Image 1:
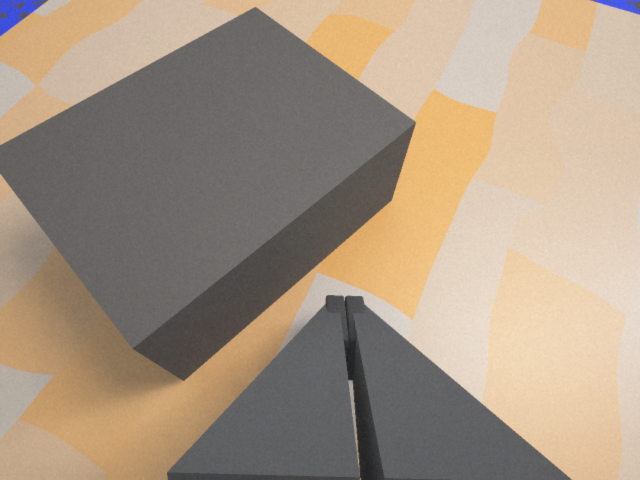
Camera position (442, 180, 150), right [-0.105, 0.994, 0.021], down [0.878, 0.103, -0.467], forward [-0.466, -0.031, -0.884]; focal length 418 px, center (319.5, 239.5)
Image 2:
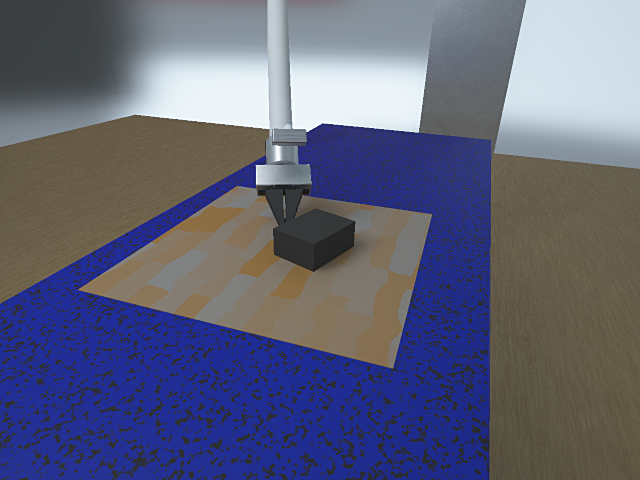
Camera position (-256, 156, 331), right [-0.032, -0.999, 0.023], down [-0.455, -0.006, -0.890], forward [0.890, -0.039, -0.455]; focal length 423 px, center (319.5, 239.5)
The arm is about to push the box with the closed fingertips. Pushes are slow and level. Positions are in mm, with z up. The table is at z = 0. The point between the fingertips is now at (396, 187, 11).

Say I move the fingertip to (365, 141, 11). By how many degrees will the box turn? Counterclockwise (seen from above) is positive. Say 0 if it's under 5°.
-11
